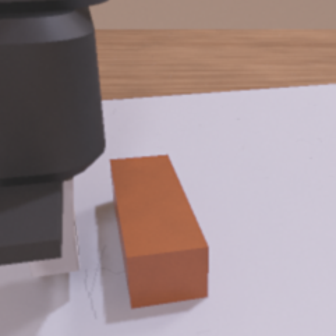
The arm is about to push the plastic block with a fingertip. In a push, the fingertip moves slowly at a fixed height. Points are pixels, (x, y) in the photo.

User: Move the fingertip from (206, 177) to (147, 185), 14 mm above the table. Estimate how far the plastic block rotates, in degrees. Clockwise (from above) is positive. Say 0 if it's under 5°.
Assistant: -24
